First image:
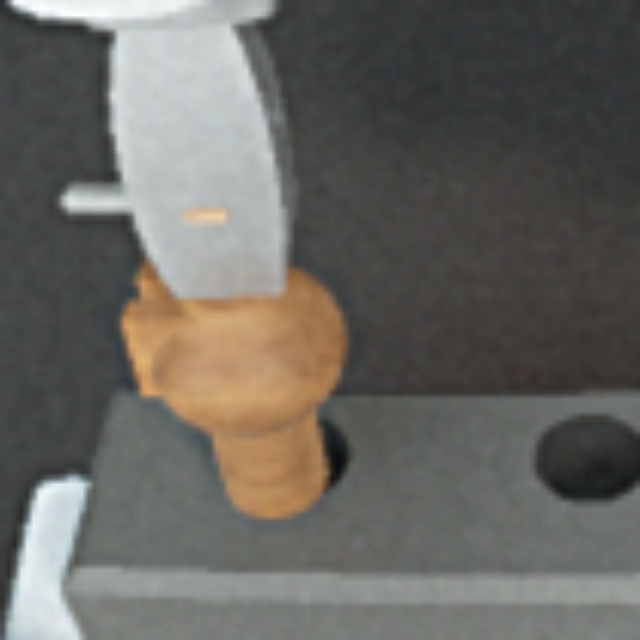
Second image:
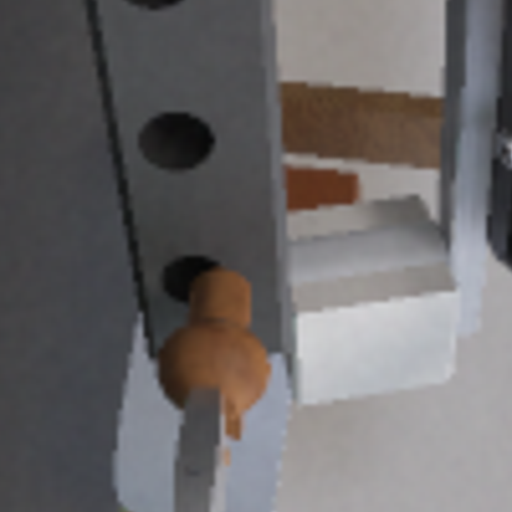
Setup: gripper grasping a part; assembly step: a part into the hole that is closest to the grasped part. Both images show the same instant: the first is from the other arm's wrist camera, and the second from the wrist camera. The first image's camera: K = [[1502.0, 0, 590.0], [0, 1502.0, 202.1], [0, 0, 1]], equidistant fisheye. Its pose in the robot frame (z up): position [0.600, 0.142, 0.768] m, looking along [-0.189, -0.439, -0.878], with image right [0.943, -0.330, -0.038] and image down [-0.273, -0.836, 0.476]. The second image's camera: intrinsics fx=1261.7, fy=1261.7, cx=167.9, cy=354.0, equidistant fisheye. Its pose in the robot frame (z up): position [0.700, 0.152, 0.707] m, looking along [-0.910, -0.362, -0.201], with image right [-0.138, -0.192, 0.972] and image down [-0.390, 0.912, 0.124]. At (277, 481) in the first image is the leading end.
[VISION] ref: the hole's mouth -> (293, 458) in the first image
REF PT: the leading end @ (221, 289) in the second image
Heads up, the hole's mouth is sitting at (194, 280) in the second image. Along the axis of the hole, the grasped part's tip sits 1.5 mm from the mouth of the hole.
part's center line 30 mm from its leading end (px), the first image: (206, 158)
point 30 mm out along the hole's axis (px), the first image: (224, 166)
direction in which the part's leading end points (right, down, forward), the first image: [0.03, 0.82, 0.58]
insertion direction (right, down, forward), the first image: [0.02, 0.76, 0.65]
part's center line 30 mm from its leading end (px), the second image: (201, 474)
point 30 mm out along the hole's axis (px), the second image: (194, 461)
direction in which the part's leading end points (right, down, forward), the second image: [0.11, -0.76, 0.65]
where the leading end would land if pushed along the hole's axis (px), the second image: (221, 281)
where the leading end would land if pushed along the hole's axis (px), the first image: (280, 493)
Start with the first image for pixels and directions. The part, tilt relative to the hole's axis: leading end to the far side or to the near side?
near side
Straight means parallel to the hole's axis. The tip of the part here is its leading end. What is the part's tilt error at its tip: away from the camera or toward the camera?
The tip is off by 5° toward the camera.
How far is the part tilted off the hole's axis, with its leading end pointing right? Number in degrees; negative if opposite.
-1
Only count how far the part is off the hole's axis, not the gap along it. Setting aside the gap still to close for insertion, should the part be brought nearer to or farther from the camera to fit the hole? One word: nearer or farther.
farther
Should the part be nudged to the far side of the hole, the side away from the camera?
Yes
